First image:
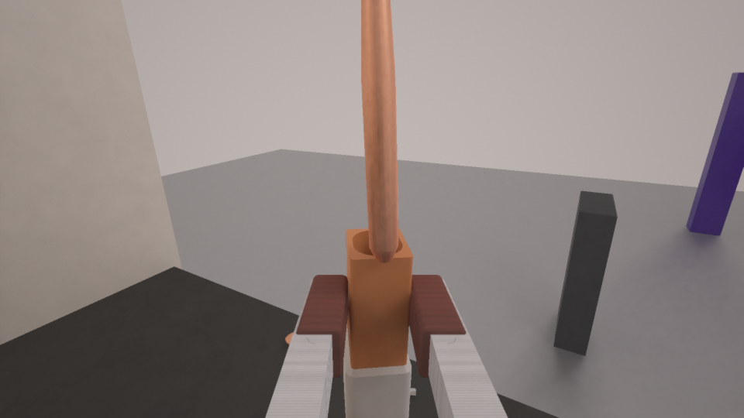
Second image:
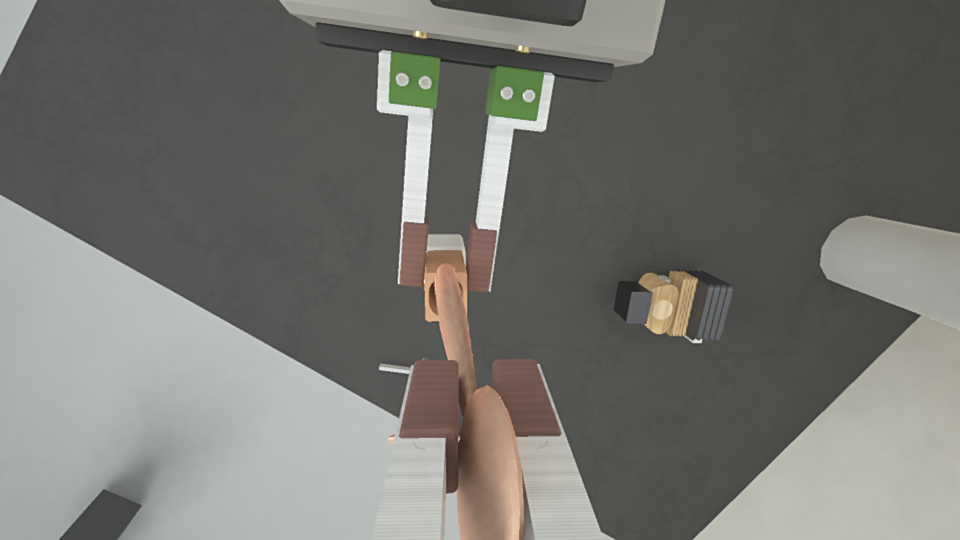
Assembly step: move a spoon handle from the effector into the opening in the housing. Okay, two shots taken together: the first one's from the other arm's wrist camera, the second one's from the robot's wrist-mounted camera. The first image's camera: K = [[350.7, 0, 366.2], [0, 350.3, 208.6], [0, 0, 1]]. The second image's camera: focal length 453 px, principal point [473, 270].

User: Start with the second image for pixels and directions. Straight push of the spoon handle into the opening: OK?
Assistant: Not yet. Swing the spoon handle's rear end 3° left and 2° to the near side, pivoting on its leading end. Turn it 15° counterclockwise, as seen from its rear end. Move the spoon handle 10.2 mm to the far side. Then push it straight in.

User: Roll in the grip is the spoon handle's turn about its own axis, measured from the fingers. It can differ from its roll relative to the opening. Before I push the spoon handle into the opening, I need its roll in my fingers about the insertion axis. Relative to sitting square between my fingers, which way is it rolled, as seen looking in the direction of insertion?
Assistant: Clockwise

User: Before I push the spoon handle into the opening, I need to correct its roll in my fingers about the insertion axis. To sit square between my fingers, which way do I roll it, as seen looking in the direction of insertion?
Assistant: Counterclockwise

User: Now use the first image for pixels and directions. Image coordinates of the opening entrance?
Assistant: [376, 241]

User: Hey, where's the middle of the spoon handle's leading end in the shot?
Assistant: [384, 257]

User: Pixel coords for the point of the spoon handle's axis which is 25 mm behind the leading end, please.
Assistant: [381, 162]

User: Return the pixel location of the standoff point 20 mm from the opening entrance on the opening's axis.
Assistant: [378, 174]

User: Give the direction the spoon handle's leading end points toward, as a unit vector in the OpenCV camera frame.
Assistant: [0.05, 0.95, 0.30]

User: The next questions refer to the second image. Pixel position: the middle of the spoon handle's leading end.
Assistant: [444, 273]

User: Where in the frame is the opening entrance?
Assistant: [446, 297]

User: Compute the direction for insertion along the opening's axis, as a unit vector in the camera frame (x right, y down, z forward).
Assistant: [-0.08, -0.29, 0.95]

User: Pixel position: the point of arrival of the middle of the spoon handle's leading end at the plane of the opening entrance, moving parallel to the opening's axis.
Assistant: [444, 273]

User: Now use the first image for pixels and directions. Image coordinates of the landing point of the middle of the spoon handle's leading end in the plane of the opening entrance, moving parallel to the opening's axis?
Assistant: [384, 258]

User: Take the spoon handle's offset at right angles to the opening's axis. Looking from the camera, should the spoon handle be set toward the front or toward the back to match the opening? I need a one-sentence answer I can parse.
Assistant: It should be set toward the back.

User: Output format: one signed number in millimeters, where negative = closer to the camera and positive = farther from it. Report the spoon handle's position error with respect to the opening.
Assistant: -10.0

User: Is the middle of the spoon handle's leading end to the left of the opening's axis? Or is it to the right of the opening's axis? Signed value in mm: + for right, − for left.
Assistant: 2.2
